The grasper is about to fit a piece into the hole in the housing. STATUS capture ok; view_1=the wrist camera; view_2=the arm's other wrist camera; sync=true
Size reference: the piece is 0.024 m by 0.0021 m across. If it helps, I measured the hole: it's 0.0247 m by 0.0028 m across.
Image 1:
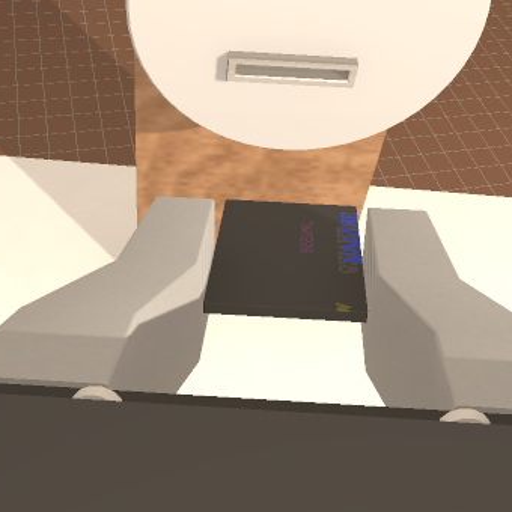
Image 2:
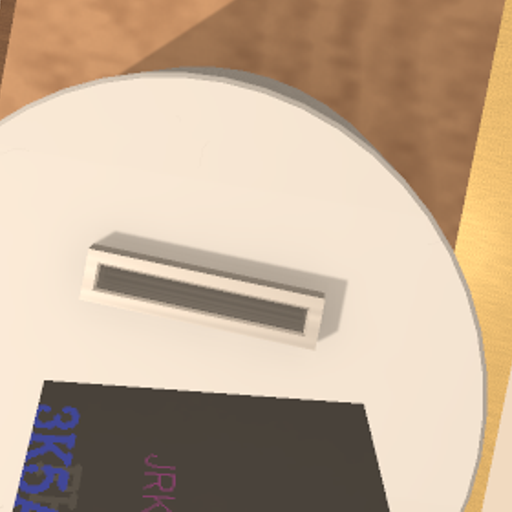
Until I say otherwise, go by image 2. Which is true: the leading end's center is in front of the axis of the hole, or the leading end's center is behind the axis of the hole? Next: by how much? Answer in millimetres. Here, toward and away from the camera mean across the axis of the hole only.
3 mm in front
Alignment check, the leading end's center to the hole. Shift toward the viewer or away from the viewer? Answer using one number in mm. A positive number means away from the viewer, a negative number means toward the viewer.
3
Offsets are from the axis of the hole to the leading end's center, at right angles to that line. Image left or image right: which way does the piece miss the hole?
Image right
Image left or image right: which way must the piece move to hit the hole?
Image left
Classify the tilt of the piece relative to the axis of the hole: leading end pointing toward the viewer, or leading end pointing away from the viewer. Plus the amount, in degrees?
17° toward
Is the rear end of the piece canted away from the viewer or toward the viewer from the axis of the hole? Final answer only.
Away
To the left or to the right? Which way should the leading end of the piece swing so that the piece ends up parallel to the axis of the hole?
Right
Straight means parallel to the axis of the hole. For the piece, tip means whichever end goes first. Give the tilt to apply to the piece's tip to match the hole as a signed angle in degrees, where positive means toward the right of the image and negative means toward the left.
+10°
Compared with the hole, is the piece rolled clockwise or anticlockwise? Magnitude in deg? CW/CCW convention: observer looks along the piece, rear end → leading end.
5° anticlockwise
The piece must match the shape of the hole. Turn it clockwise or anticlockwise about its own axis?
Clockwise
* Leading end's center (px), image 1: [290, 207]
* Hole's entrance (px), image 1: [292, 73]
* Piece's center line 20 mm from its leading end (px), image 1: [287, 267]
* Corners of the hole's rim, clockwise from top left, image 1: [236, 65], [349, 71], [347, 81], [235, 75]
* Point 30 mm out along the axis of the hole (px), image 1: [306, 171]
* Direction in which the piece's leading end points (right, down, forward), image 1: [0.05, -0.45, 0.89]
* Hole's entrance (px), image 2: [200, 299]
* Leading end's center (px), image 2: [203, 401]
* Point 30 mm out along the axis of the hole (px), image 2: [166, 398]
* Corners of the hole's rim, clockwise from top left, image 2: [99, 265], [307, 310], [303, 333], [95, 288]
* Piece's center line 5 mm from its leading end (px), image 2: [203, 451]
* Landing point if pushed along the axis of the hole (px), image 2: [231, 279]
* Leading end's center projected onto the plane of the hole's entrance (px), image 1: [276, 83]
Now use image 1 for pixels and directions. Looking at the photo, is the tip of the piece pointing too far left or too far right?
It's pointing too far right.
